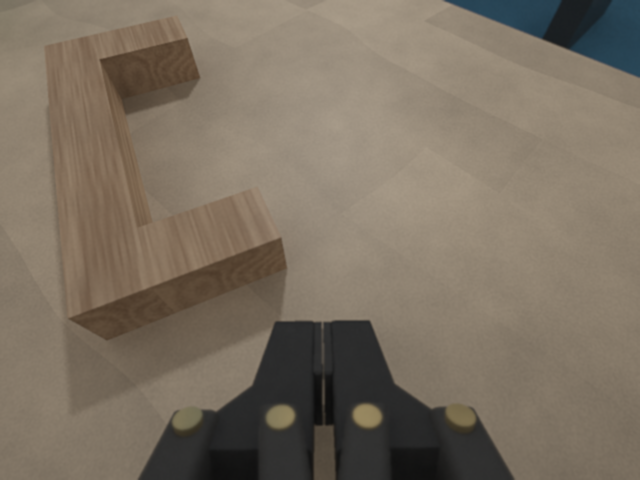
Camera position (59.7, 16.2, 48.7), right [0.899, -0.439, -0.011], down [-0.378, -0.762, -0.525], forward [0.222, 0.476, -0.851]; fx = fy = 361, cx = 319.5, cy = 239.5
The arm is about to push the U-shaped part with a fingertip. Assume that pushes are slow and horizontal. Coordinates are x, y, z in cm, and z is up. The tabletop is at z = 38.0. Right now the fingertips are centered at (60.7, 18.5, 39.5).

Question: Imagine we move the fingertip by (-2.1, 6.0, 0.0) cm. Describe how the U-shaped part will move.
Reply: It slides along with almost no turn.

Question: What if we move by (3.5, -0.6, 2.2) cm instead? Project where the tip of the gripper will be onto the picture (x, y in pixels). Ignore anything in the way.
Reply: (479, 267)
